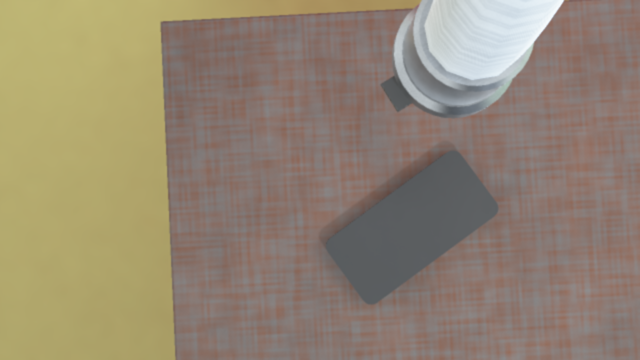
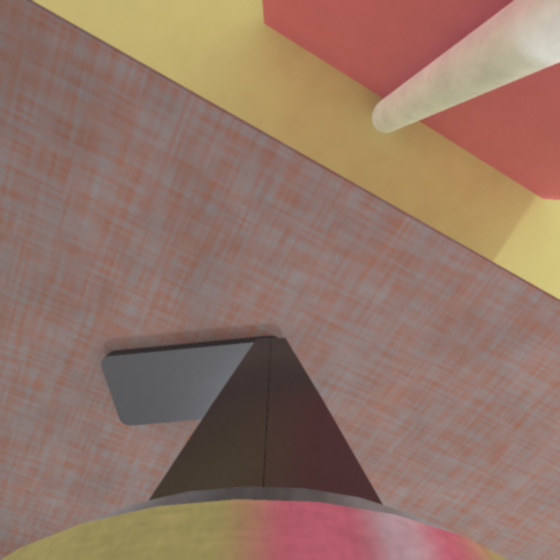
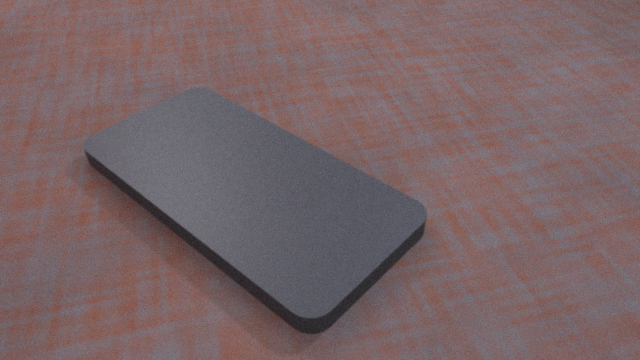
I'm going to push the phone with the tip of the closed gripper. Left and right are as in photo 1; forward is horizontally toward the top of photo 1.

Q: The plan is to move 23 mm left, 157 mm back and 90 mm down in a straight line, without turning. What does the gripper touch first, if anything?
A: Nothing
